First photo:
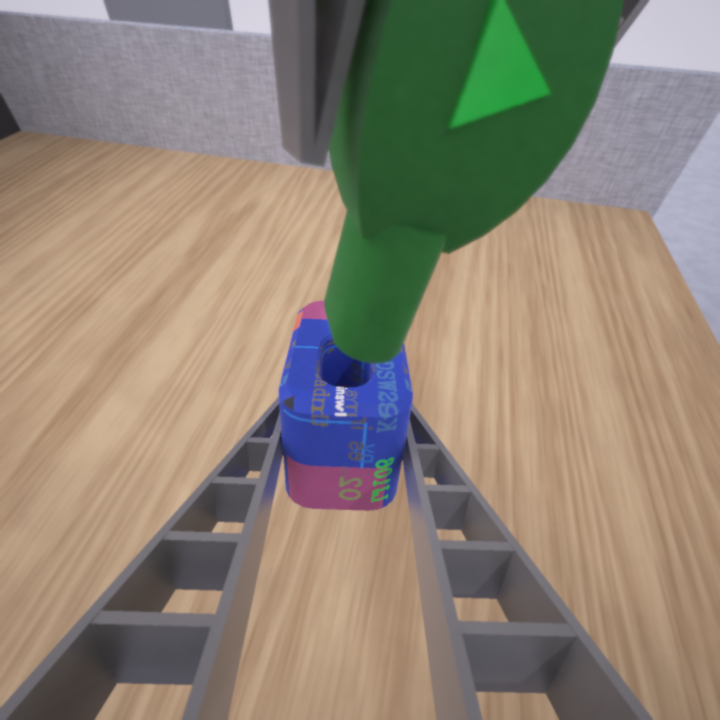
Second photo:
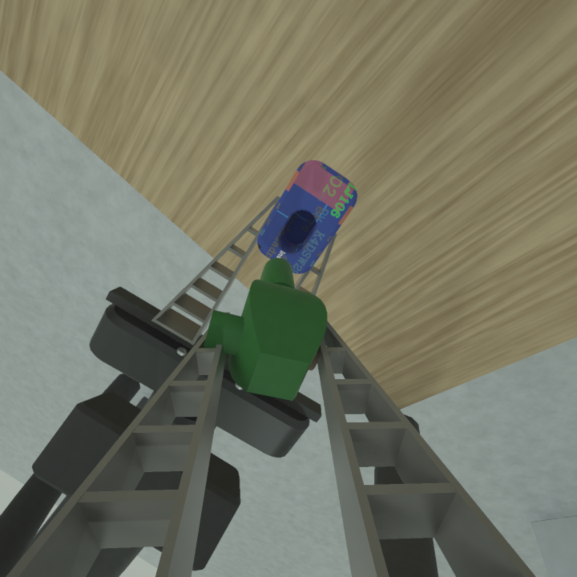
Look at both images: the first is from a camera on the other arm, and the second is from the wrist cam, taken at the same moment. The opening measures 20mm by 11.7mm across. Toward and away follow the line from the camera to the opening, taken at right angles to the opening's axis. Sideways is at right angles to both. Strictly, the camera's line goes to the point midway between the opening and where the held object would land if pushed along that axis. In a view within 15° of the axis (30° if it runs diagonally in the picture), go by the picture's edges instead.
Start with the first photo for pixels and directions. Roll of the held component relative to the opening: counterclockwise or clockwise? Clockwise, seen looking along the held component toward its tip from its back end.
counterclockwise

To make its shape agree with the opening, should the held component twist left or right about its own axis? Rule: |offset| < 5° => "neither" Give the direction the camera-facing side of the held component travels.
left

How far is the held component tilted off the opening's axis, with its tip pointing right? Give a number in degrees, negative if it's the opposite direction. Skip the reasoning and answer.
-12.2

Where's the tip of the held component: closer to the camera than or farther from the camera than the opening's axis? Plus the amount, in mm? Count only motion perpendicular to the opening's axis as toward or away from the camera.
16.3 mm closer

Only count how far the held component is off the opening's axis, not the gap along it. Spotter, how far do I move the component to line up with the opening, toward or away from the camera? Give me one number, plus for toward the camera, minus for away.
-16.3 mm

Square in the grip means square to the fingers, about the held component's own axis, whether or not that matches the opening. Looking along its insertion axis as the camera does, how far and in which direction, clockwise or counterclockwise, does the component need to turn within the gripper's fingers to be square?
It needs to turn 16.4° counterclockwise in the fingers.

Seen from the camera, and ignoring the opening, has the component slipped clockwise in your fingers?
Yes

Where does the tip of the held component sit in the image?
[359, 327]

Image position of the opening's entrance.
[346, 357]

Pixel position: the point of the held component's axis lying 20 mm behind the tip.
[398, 208]

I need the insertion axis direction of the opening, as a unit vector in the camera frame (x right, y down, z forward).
[-0.05, 0.82, 0.57]

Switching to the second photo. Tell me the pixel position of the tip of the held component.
[274, 278]

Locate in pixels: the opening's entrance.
[296, 232]

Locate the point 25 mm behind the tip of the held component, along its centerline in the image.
[275, 314]

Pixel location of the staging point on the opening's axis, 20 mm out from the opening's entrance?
[292, 243]

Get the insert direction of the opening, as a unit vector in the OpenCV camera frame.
[0.13, -0.35, 0.93]

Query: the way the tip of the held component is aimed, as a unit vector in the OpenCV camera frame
[-0.04, -0.48, 0.88]

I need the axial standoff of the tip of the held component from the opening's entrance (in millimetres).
17.7

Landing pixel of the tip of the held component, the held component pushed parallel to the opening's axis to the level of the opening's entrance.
[280, 265]

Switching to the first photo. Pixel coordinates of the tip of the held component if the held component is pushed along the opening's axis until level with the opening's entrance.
[354, 407]

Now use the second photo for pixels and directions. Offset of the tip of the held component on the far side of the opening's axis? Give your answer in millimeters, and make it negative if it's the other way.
16.4

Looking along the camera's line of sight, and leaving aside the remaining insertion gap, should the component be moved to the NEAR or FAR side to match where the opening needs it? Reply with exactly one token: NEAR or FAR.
NEAR
